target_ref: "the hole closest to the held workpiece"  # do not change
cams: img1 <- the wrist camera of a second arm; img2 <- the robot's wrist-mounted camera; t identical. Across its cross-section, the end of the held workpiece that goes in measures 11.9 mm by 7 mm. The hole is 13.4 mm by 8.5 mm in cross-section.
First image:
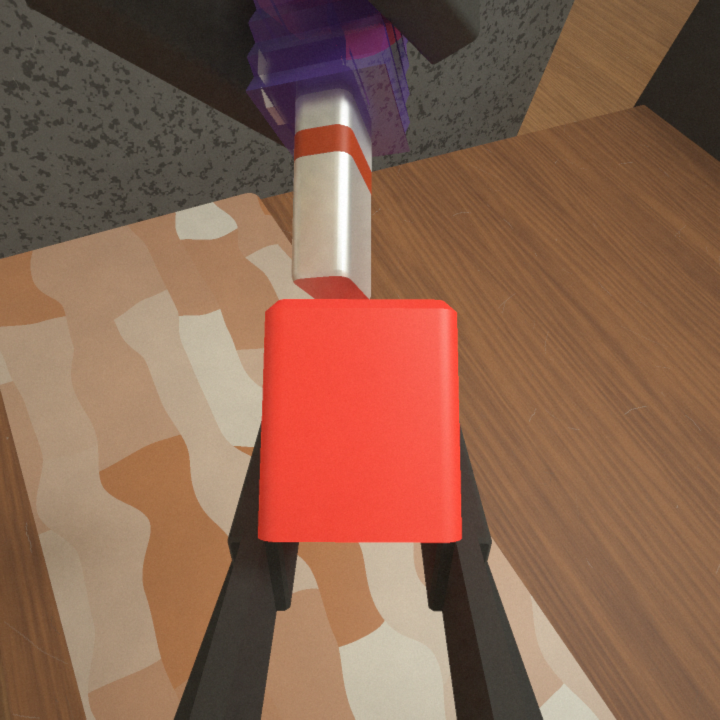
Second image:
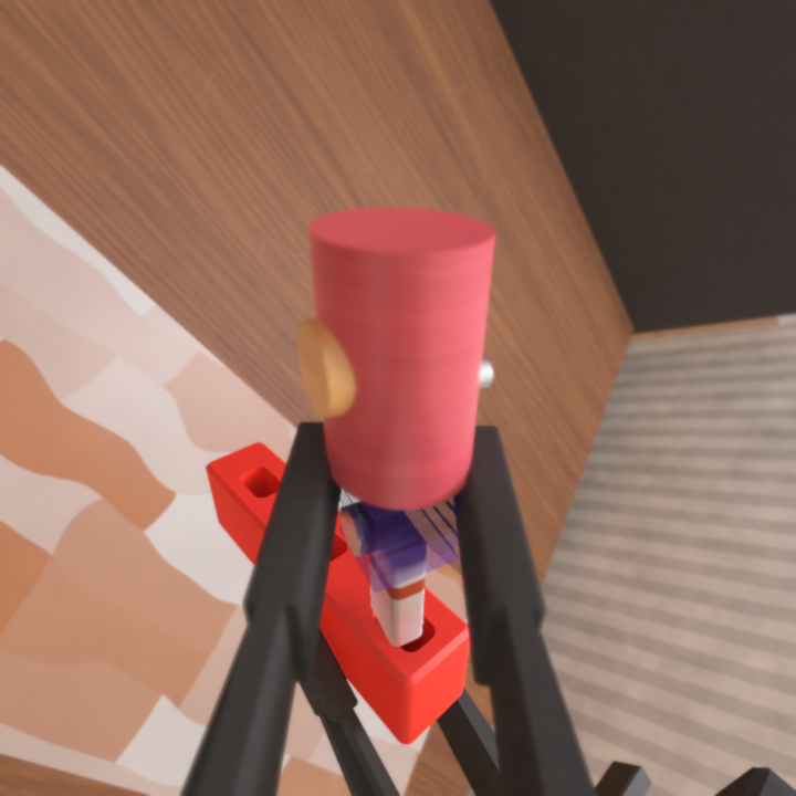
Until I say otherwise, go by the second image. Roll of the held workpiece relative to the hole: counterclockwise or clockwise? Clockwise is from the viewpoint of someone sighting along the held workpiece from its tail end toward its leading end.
Clockwise

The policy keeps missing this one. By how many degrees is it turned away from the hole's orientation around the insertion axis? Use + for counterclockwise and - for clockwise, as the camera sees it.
-15°
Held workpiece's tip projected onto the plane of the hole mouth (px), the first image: (333,320)
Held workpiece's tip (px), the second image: (395,619)
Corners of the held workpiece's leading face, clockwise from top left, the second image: (369,604), (398,592), (423,635), (393,649)
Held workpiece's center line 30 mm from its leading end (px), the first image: (336,63)
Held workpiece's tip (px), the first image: (333,291)

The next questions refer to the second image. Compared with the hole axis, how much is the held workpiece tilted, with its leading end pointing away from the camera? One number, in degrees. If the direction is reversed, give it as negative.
0
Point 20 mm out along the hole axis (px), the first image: (355,164)
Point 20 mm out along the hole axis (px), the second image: (404,555)
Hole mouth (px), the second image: (403,622)

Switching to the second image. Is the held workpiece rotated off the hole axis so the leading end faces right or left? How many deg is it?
0°

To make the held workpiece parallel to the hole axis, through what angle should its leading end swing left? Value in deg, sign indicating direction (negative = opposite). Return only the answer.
0

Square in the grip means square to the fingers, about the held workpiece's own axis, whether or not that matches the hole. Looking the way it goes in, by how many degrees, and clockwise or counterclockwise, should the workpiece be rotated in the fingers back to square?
It should be rotated 27° clockwise back to square.

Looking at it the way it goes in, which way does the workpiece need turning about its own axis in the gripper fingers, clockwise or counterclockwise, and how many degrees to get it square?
27° clockwise

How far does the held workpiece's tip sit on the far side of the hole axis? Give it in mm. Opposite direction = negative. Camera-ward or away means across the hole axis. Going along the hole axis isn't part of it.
-2

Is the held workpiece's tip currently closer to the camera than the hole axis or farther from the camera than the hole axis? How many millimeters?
Closer, 2 mm
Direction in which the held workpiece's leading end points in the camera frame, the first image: [0.00, 0.99, -0.13]

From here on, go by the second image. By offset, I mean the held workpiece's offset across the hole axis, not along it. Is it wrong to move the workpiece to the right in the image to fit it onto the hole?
No

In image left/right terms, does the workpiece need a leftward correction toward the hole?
No
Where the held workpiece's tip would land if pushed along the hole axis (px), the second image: (395,630)
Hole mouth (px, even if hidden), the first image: (354,321)
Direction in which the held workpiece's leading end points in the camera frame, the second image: [-0.01, 0.85, 0.52]
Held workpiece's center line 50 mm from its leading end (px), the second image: (398,411)
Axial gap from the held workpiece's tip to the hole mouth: 4 mm

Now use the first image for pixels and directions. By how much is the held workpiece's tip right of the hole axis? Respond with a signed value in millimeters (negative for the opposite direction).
-2

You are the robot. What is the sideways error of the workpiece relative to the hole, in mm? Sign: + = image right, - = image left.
-2 mm
